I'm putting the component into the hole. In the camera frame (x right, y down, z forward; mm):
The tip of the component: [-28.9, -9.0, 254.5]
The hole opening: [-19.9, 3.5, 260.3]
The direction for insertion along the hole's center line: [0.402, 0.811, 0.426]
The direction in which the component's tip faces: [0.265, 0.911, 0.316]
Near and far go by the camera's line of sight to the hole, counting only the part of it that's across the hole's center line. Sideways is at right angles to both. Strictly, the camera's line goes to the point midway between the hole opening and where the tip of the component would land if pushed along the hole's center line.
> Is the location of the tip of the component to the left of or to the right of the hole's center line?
left
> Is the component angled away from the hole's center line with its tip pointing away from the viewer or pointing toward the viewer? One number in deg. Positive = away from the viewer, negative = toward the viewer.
-6
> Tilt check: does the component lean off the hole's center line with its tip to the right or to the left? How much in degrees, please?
left, 10°
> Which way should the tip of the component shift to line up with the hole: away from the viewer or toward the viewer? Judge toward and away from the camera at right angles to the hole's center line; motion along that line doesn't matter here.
toward
